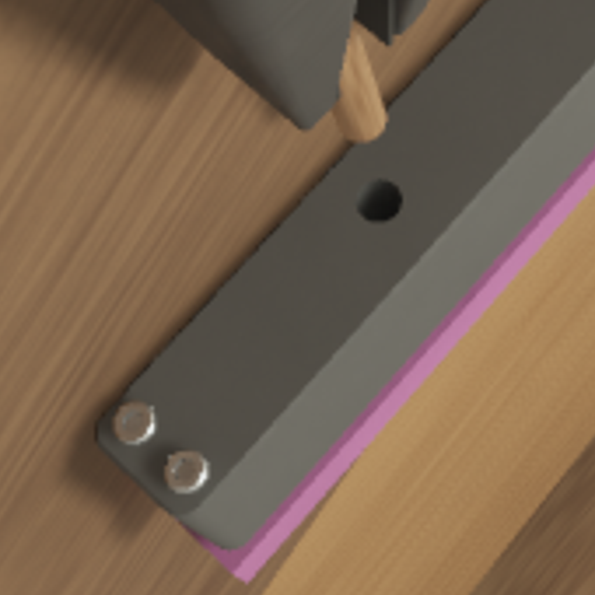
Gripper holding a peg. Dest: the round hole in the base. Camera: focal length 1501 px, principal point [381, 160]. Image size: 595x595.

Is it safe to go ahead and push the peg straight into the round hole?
Not yet. Tilt the peg's tail end 4° to the far side, pivoting on its tip. Shift the peg 1.1 mm left and 0.7 mm to the near side. Then slide it straight in.
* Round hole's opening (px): [379, 201]
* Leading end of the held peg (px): [361, 118]
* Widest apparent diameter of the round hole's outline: 47 px
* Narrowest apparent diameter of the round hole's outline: 43 px
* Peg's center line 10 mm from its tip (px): [350, 89]
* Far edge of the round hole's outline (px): [372, 180]
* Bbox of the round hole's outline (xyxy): [355, 179, 402, 223]
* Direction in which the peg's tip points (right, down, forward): [0.12, 0.31, 0.94]
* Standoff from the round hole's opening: 25.5 mm
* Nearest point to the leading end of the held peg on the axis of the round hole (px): [354, 126]
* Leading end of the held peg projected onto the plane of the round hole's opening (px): [385, 194]
